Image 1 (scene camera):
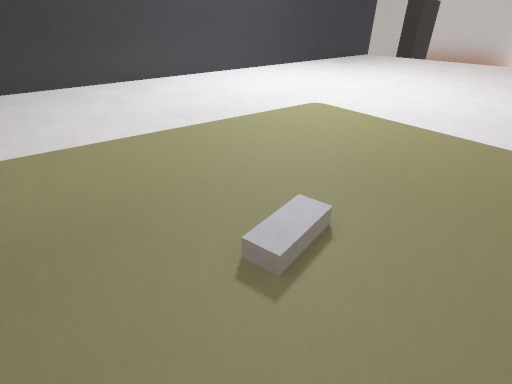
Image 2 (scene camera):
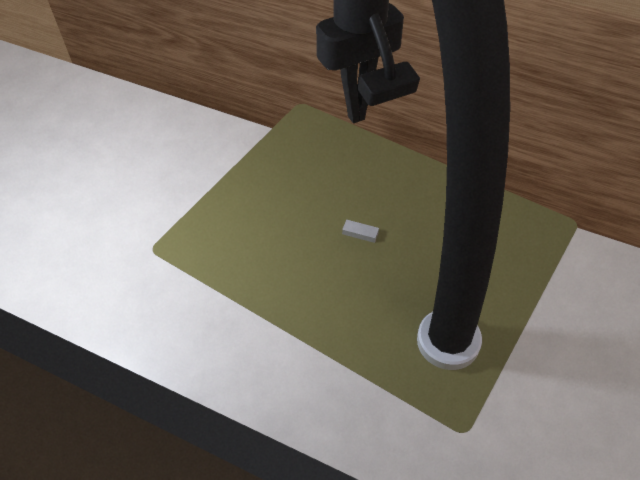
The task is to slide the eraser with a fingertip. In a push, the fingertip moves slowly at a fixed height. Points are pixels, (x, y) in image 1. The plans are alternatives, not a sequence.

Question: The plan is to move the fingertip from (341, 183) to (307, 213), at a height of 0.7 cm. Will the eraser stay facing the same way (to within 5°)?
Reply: Yes

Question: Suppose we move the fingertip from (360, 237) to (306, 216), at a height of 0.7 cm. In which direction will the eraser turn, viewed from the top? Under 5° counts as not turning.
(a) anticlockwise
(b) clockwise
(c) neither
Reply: a

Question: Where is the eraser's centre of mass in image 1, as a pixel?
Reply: (290, 229)

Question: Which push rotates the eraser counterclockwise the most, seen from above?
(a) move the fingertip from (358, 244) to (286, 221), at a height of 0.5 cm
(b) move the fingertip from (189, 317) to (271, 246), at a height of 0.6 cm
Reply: (a)

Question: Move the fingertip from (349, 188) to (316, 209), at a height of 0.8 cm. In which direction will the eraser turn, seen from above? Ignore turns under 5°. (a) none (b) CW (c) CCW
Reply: a

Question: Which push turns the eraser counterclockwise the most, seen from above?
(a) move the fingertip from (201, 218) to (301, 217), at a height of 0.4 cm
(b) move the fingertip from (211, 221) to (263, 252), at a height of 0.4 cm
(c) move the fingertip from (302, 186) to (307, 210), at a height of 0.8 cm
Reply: (b)

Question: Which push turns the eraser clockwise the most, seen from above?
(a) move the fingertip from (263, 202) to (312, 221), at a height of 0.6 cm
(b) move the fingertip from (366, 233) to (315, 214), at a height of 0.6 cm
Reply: (a)

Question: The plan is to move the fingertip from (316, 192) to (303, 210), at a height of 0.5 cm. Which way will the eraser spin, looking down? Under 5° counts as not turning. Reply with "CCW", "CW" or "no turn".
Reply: no turn

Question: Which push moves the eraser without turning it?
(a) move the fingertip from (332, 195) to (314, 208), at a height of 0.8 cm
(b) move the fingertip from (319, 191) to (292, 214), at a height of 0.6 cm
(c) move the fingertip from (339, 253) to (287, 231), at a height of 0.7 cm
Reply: (a)
